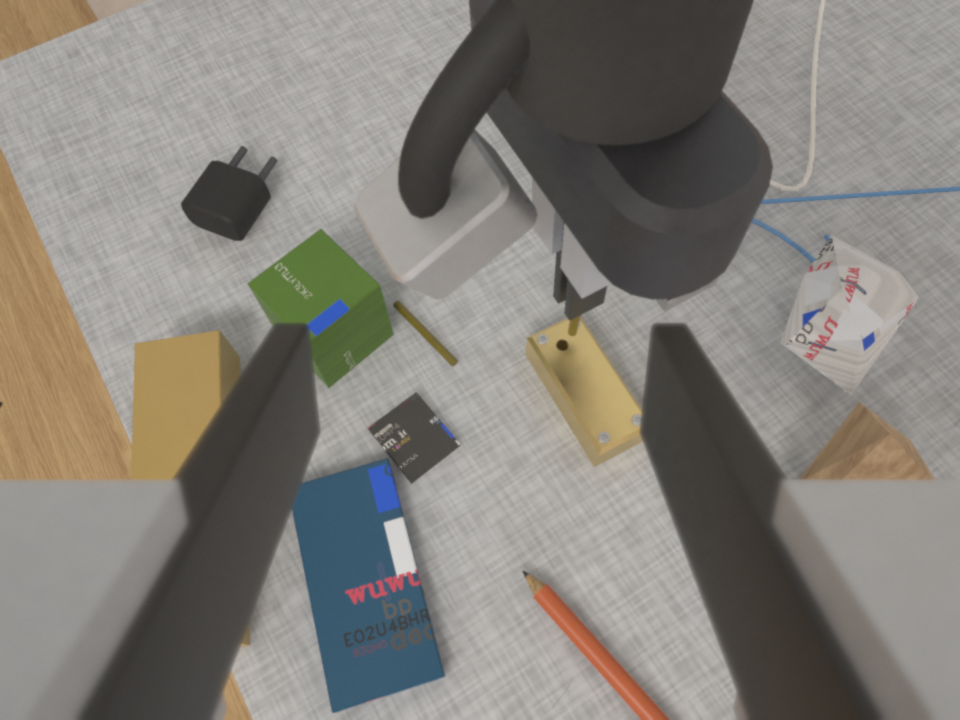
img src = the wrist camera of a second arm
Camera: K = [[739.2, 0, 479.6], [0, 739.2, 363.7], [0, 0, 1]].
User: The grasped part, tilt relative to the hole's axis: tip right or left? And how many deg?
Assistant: 0°
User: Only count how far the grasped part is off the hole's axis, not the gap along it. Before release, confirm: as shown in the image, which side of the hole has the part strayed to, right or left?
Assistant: Right
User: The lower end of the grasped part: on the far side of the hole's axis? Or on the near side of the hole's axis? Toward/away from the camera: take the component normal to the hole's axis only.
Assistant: far side
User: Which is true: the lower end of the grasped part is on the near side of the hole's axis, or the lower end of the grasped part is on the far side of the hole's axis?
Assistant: far side
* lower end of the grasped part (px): (572, 332)
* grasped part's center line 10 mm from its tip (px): (574, 322)
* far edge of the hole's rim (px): (563, 339)
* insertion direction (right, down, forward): [0.02, 0.41, 0.91]
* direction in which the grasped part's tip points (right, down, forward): [0.02, 0.41, 0.91]
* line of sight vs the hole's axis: 26°
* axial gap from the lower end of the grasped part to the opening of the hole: 8.6 mm
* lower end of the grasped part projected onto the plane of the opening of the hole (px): (570, 340)
